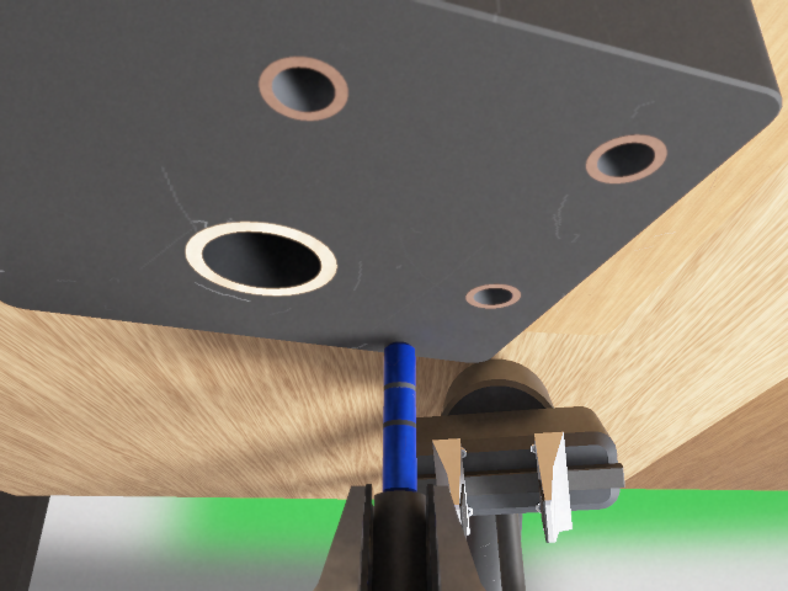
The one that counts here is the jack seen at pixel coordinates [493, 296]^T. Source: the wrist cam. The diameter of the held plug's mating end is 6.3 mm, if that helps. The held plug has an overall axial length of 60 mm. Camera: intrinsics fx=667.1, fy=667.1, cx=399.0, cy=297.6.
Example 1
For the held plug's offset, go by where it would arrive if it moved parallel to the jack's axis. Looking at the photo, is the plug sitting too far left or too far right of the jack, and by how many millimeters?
Too far left, 17.9 mm

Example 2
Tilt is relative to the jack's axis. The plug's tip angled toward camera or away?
away

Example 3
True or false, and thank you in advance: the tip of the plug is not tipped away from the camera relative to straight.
False

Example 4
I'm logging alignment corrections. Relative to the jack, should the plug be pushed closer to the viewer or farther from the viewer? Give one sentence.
It should be pushed closer to the viewer.

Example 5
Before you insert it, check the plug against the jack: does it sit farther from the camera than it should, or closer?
Farther

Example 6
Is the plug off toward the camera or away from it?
away
